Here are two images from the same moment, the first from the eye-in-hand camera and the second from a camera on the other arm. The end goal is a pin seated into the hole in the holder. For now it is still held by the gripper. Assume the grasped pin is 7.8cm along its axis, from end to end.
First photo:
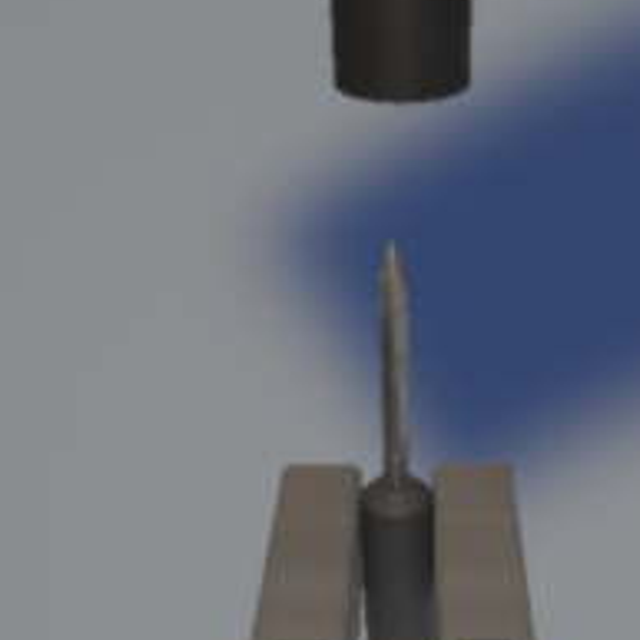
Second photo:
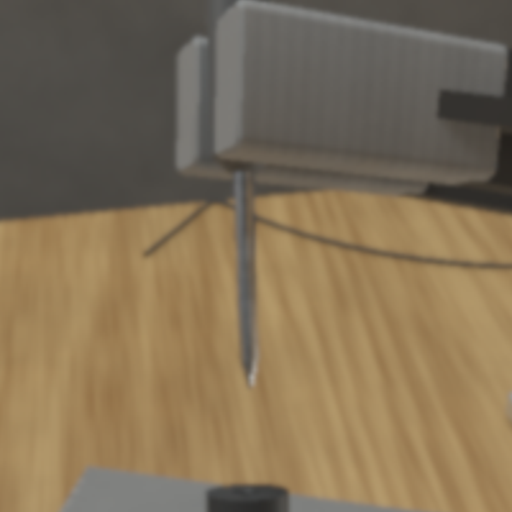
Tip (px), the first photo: (391, 241)

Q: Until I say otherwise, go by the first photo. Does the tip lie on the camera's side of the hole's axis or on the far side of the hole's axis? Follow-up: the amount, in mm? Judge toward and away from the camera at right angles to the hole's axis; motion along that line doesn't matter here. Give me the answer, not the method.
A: 1.1 mm to the camera's side
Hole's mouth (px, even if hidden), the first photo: (402, 82)
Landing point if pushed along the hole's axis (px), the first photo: (388, 86)
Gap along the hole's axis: 13.8 mm
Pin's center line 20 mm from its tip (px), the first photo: (395, 429)
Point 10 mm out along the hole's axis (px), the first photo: (403, 197)
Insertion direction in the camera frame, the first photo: [0.00, -0.79, -0.62]
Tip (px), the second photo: (249, 388)
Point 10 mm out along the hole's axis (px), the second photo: (244, 418)
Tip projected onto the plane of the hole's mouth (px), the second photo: (252, 489)
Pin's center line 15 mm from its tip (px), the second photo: (246, 269)
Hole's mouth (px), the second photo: (247, 491)
